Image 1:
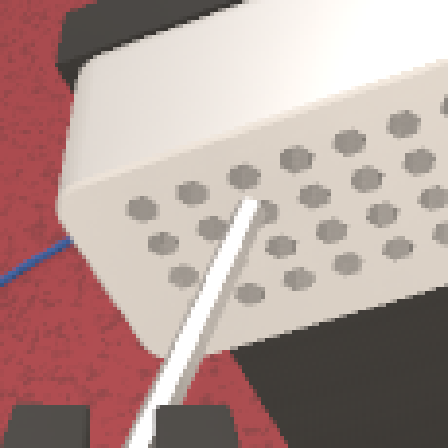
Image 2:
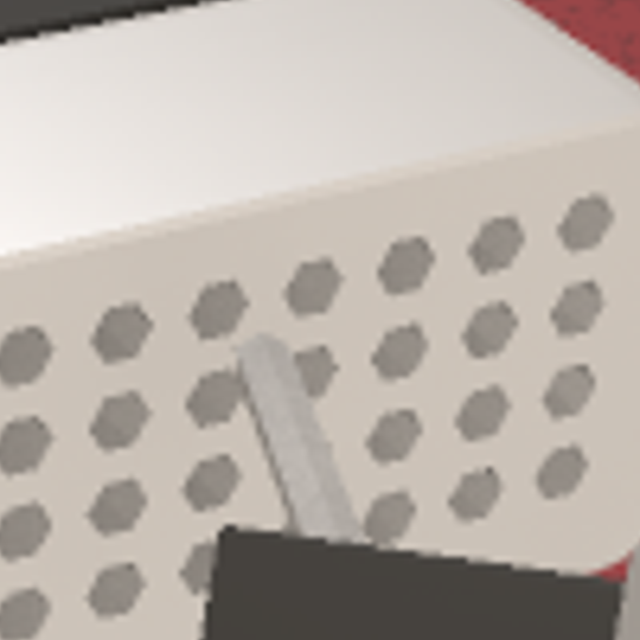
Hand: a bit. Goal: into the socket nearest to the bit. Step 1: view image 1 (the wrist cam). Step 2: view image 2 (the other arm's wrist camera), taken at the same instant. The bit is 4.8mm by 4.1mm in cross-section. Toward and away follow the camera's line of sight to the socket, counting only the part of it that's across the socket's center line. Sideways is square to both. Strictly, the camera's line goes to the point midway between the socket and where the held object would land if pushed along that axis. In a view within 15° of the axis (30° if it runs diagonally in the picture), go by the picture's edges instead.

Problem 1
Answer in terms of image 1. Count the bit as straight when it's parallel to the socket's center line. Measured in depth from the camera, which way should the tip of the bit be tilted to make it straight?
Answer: Away from the camera

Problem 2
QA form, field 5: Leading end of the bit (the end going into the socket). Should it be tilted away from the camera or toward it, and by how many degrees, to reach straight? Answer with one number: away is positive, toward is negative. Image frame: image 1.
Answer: 6°

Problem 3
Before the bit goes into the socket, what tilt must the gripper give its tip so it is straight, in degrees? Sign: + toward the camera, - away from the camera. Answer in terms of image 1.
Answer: -6°

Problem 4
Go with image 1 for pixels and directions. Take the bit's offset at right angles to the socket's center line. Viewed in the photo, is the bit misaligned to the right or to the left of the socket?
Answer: Right

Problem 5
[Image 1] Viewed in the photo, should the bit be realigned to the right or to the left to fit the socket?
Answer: Left

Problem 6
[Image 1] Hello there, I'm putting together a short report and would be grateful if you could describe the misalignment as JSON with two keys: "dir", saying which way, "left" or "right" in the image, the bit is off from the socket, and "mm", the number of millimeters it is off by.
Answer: {"dir": "right", "mm": 1.2}

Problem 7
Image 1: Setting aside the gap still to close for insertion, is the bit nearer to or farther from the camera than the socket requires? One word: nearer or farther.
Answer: farther

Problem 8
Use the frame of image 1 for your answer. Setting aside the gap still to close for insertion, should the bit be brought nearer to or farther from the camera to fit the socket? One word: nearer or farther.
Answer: nearer

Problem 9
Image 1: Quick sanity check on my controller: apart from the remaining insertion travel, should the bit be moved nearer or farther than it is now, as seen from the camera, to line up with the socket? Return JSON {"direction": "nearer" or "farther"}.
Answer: {"direction": "nearer"}

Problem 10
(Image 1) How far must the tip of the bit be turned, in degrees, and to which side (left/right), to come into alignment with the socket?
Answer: 19 degrees, left

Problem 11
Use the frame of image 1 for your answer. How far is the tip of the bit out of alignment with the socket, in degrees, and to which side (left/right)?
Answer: 19 degrees, right
